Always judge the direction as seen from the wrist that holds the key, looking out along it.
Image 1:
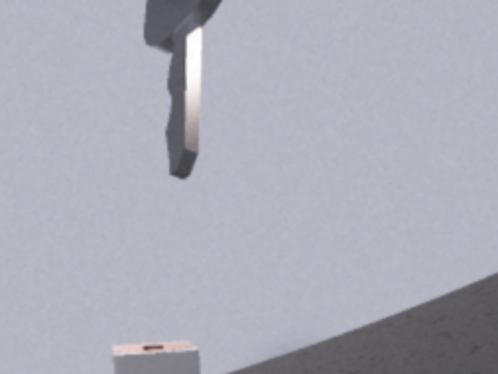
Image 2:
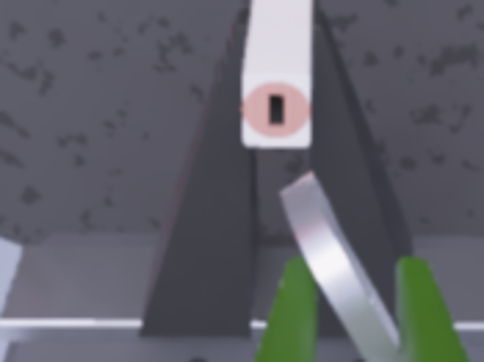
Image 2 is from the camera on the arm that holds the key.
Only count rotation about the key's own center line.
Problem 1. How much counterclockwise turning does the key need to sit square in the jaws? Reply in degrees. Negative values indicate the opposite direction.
-30
